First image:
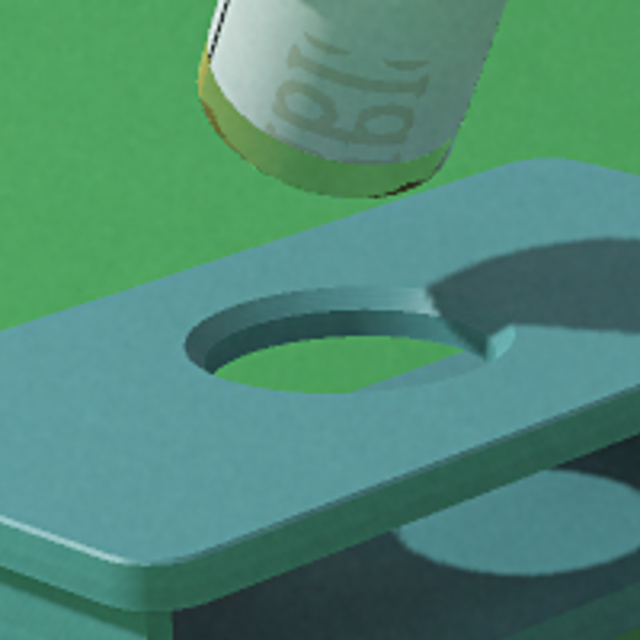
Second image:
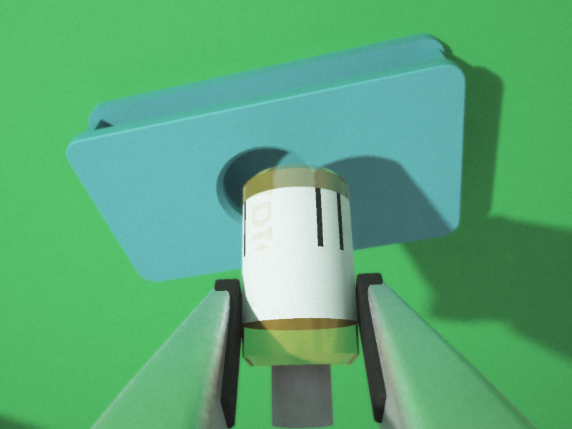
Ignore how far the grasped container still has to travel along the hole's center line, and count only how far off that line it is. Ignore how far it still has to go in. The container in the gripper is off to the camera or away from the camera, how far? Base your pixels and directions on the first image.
Away from the camera, 17.1 mm.
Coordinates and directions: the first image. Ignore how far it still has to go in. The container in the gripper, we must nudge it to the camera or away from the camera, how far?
To the camera, 17.1 mm.
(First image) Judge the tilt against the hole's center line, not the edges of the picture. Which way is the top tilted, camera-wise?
Toward the camera.
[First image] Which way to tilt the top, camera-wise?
Away from the camera.
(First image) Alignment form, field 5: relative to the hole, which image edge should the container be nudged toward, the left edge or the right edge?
Right edge
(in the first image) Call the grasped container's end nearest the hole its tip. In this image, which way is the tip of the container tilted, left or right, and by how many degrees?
Left, 16 degrees
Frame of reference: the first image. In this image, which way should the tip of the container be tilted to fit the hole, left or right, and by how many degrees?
Right, 16 degrees
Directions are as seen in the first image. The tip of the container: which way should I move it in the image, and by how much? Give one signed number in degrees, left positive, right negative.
-16°
